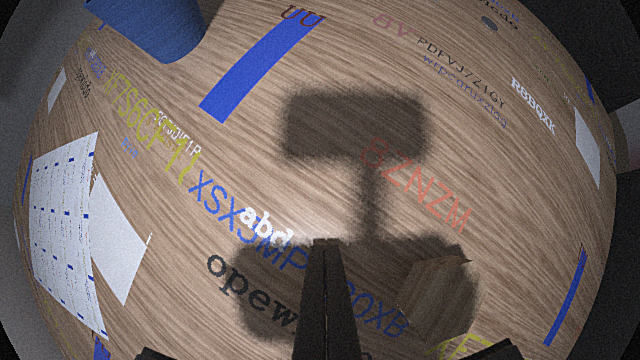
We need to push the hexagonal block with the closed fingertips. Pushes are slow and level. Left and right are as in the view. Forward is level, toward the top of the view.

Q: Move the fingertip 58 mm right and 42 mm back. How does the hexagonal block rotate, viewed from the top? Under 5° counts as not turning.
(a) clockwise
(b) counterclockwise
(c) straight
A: b

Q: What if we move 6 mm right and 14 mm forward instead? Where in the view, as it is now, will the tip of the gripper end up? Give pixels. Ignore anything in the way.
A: (336, 219)

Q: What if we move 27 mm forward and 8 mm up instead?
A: (324, 192)

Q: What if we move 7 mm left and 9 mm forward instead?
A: (310, 231)
